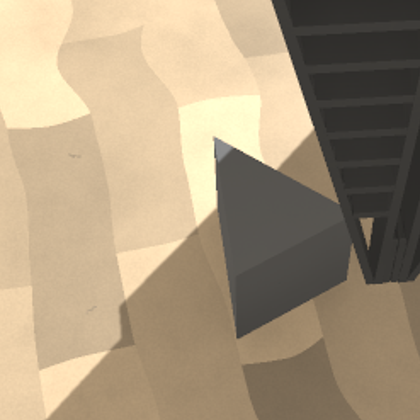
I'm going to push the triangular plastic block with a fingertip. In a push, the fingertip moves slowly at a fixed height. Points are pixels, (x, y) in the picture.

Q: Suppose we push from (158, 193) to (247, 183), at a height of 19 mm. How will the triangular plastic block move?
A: It slides, and turns clockwise by about 35° (seen from above).
